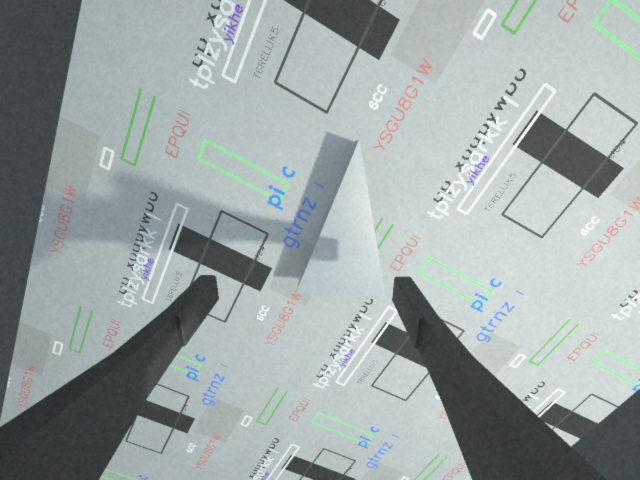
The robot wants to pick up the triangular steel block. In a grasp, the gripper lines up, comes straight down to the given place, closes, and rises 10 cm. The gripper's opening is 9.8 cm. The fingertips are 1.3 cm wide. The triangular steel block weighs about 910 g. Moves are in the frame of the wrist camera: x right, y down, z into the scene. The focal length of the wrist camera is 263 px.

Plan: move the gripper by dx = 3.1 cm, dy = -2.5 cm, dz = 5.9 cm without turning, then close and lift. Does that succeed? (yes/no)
yes

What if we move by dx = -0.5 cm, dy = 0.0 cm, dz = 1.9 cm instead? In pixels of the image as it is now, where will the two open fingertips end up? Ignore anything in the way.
[222, 281] and [376, 282]

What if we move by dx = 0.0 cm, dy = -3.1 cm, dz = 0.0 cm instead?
[218, 231] and [392, 232]

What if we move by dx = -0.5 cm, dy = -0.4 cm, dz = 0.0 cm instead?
[208, 280] and [383, 281]

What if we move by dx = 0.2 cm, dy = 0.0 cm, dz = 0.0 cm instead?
[221, 287] and [396, 289]
